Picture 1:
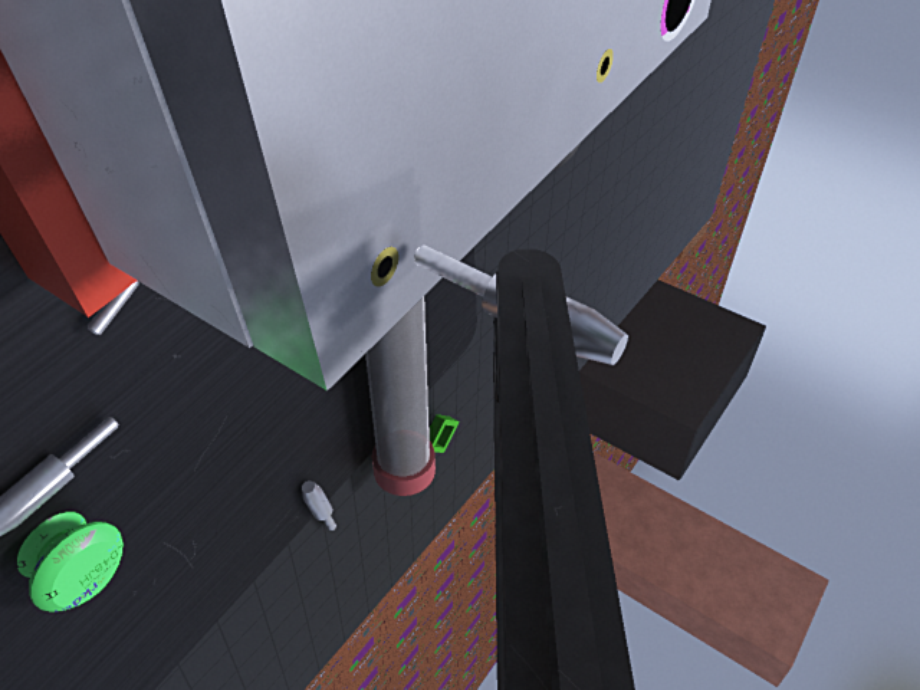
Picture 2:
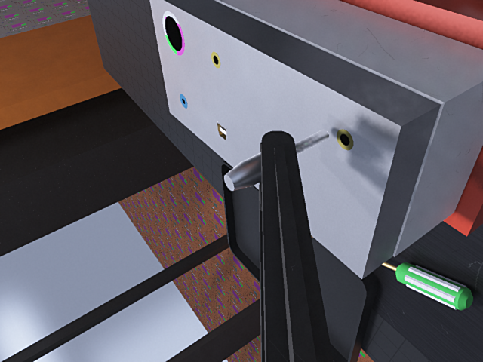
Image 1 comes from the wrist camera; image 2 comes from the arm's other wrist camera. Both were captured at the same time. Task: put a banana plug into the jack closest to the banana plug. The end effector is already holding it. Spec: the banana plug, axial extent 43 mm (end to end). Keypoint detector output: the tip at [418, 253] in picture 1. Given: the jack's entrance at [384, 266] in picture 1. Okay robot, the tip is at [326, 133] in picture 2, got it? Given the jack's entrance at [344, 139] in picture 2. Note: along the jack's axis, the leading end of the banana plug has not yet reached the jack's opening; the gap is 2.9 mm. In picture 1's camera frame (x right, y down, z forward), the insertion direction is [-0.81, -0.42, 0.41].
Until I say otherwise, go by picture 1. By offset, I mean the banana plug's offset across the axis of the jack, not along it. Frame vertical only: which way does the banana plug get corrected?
Toward the bottom

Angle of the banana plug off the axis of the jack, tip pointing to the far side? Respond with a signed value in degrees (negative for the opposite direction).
0

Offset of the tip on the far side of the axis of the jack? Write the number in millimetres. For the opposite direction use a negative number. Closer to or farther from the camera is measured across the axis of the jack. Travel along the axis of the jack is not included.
4

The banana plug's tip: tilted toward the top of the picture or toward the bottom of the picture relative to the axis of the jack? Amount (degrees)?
0°

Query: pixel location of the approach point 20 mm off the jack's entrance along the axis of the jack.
[471, 309]

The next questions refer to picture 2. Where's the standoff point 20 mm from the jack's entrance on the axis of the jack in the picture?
[303, 161]

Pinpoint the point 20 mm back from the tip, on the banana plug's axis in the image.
[284, 154]

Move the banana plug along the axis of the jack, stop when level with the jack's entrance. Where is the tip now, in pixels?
[331, 130]

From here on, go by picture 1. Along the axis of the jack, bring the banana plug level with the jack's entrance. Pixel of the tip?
[406, 248]

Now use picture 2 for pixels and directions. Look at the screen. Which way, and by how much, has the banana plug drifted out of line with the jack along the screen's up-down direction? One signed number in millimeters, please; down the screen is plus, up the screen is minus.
-5 mm

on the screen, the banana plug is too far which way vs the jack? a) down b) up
b
